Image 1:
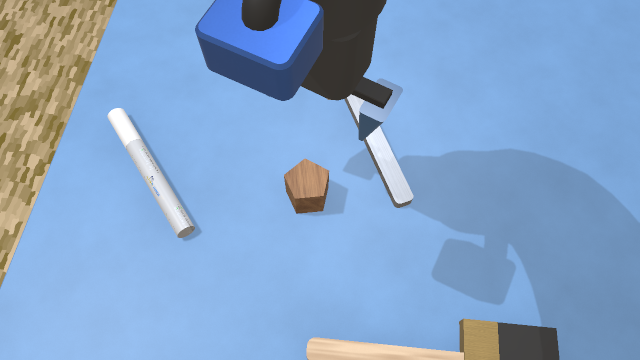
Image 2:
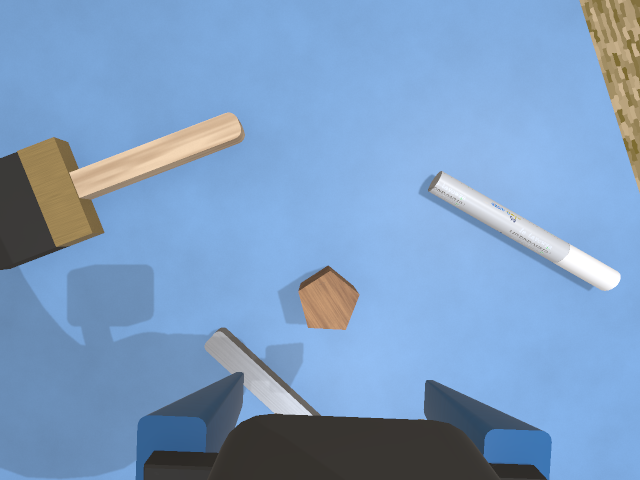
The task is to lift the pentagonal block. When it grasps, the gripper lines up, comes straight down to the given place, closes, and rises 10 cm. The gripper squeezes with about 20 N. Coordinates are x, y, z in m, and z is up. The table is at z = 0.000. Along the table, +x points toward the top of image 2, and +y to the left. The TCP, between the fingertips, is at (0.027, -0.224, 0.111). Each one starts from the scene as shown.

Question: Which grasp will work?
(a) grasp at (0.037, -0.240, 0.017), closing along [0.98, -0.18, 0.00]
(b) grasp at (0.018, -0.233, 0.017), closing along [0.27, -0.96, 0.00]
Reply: (a)

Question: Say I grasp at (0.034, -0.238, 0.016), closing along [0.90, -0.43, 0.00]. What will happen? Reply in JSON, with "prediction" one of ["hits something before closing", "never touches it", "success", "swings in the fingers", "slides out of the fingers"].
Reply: {"prediction": "success"}

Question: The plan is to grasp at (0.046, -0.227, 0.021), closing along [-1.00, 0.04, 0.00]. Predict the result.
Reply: It's held firmly, and lifts cleanly.

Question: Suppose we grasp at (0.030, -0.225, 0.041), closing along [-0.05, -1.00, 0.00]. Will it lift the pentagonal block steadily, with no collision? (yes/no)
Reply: no

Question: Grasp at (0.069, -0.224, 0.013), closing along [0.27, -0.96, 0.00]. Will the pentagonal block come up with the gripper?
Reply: No

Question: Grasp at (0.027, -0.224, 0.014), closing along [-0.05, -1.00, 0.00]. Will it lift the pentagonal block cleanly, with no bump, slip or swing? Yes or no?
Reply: Yes

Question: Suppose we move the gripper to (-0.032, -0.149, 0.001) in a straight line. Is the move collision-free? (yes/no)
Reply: no

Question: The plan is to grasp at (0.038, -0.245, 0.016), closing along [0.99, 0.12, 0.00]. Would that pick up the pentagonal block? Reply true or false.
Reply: false

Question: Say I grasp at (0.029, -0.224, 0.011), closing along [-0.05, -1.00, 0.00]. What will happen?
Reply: It's held firmly, and lifts cleanly.

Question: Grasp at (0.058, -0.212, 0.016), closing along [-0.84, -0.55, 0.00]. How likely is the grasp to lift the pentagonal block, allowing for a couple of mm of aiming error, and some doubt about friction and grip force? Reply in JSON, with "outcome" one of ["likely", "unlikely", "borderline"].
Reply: {"outcome": "unlikely"}

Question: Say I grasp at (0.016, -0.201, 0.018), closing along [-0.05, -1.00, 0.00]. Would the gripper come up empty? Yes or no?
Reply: Yes

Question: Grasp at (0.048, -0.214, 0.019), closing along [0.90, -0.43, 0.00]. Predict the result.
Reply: It's held firmly, and lifts cleanly.
